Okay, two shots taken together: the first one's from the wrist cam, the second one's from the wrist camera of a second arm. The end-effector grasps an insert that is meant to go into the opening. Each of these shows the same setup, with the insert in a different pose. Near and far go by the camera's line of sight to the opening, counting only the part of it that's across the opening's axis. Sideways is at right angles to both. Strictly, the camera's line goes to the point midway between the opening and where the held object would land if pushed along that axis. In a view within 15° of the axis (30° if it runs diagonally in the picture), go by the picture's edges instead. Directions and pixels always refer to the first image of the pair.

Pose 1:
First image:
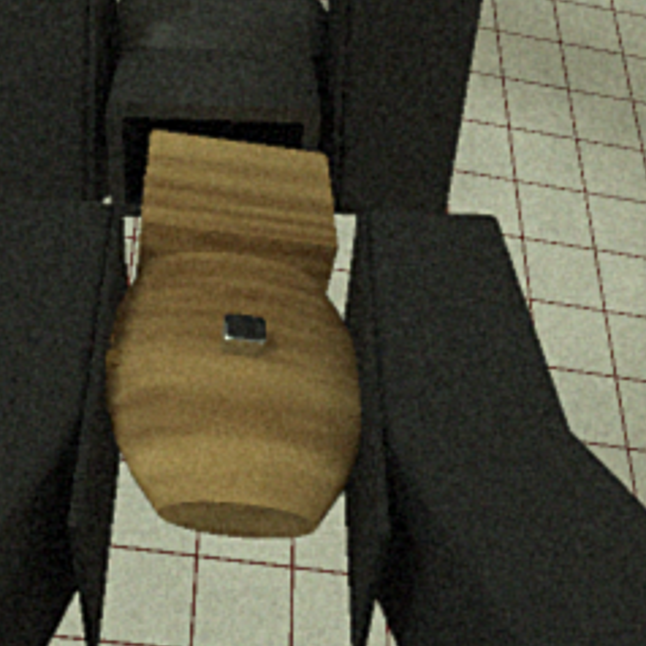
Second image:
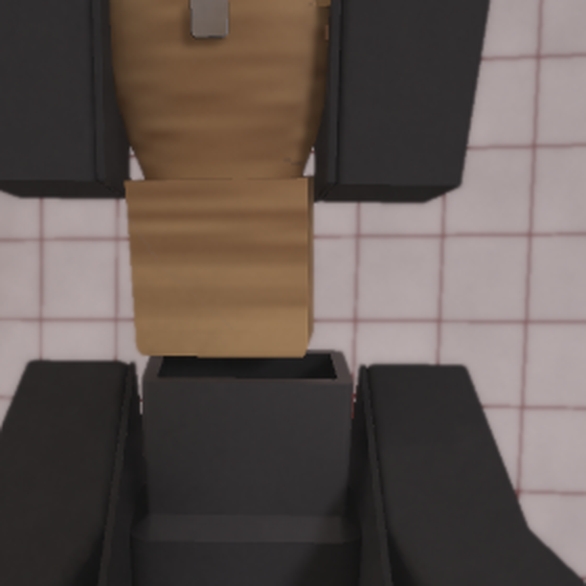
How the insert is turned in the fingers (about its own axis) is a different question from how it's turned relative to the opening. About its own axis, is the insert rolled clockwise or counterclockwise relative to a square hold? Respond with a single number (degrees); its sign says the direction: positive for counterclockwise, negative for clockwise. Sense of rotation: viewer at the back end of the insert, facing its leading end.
-7.7

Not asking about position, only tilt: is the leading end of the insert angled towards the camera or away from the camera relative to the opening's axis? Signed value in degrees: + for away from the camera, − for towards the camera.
-2.9

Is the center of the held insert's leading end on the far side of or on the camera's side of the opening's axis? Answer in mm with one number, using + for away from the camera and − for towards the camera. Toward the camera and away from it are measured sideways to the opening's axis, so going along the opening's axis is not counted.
+1

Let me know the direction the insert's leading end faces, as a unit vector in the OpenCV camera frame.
[-0.01, -0.64, 0.77]

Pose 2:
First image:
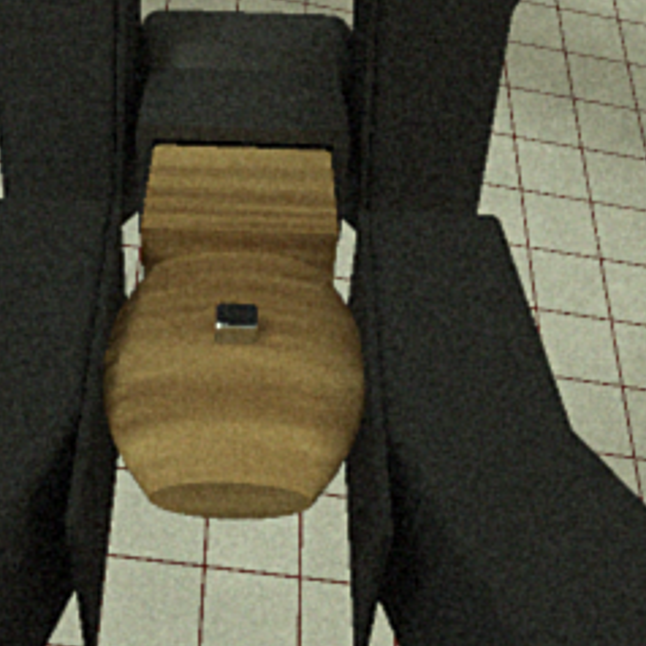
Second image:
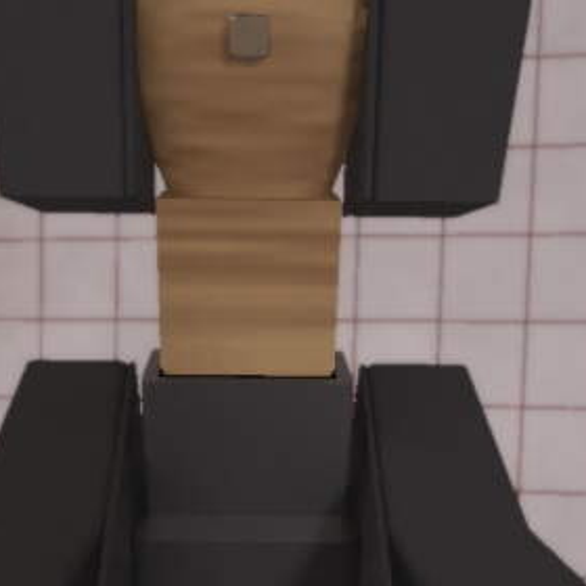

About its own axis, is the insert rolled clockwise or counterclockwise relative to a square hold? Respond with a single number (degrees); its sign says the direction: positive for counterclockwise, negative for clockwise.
0.0

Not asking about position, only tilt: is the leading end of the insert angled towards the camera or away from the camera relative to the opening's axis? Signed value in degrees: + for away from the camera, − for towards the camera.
0.0

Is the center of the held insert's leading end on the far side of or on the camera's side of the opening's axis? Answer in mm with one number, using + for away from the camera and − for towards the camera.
0

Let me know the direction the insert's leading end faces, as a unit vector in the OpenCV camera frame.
[0.02, -0.59, 0.81]

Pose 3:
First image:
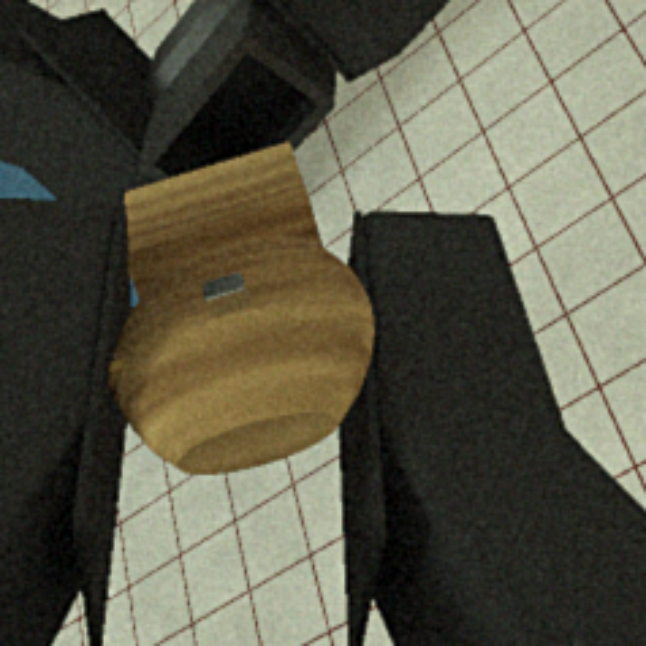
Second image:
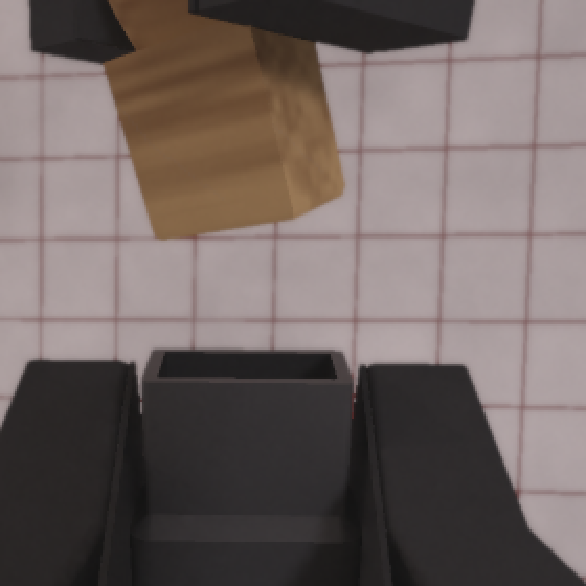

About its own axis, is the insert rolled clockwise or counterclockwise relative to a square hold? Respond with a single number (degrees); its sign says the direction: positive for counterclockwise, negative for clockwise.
+18.2

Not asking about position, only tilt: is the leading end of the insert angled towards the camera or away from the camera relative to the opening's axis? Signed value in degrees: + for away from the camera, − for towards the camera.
+13.8

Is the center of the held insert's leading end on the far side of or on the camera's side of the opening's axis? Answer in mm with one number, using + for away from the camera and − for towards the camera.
0

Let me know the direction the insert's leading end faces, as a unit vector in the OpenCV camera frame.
[-0.07, -0.46, 0.88]

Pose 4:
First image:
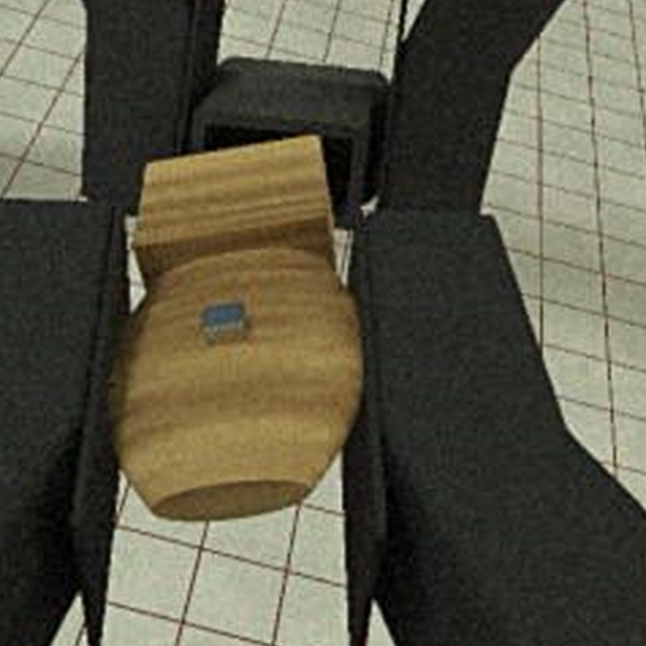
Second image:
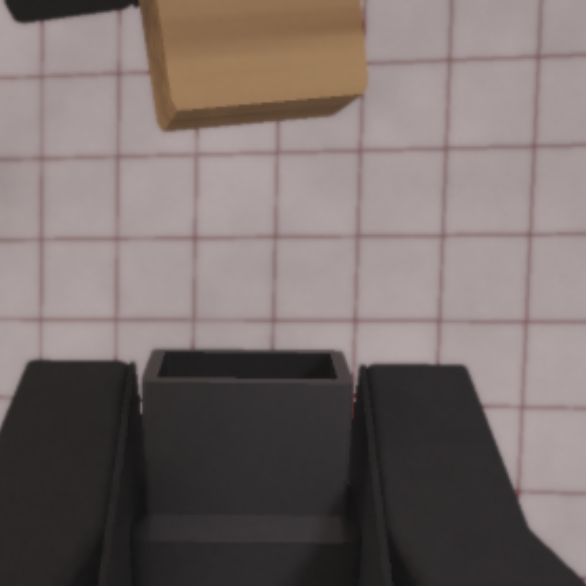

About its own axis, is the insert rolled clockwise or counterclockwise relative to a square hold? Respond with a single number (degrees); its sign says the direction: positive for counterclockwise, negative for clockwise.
+12.6

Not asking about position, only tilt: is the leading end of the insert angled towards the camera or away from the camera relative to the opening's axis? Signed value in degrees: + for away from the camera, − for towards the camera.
-8.0

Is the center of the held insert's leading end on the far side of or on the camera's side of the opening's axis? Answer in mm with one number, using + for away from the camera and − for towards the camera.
-3

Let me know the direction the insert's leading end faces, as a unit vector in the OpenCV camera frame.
[0.02, -0.59, 0.81]
